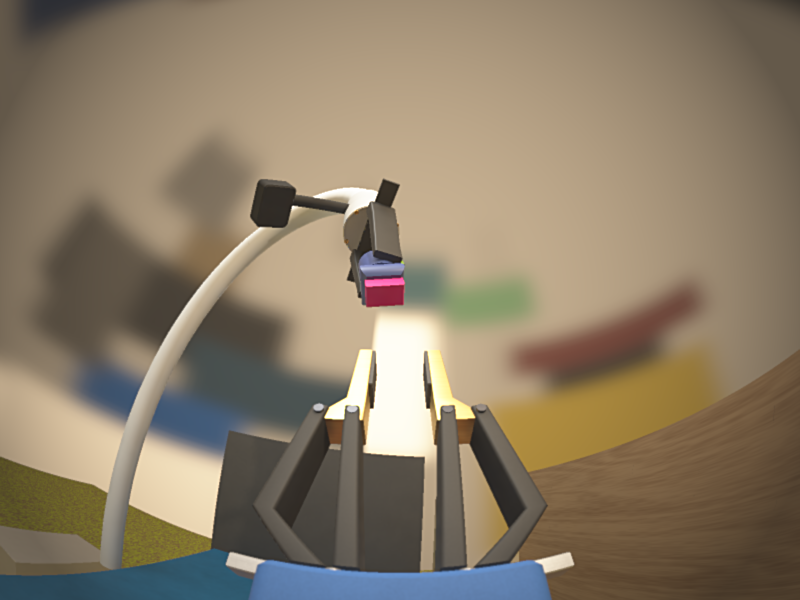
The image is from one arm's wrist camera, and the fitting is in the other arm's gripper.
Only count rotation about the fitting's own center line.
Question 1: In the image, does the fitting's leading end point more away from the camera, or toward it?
toward
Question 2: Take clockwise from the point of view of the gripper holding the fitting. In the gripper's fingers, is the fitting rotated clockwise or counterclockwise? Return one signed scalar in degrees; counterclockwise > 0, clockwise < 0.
-20
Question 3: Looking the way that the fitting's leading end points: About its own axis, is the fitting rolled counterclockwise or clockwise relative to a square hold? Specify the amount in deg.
20 degrees clockwise
